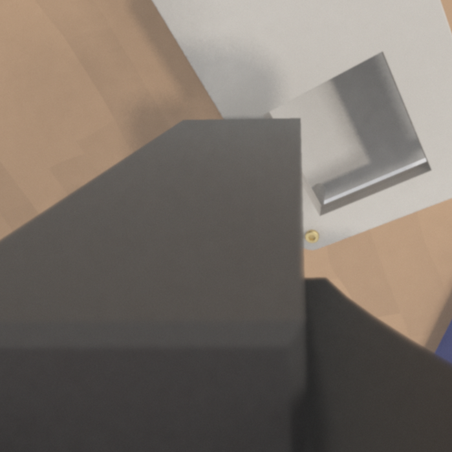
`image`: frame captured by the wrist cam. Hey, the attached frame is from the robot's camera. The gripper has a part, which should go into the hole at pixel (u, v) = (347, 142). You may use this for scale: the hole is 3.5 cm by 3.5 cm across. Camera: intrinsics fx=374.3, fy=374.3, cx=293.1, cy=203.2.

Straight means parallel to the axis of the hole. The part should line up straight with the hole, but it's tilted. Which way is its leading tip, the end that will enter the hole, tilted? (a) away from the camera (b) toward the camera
a

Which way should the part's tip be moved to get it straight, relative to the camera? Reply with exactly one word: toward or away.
toward

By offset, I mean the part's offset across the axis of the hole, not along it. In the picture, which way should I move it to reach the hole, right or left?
right

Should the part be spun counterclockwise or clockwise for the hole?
Counterclockwise

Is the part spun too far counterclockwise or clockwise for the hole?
Clockwise

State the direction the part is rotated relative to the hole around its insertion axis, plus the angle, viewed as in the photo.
clockwise, 27°

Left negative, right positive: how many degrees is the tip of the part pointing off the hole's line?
-5°

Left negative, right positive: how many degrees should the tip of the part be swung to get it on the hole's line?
5°

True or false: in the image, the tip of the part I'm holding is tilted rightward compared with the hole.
False

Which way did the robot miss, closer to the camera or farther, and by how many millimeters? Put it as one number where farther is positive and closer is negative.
+15.8 mm
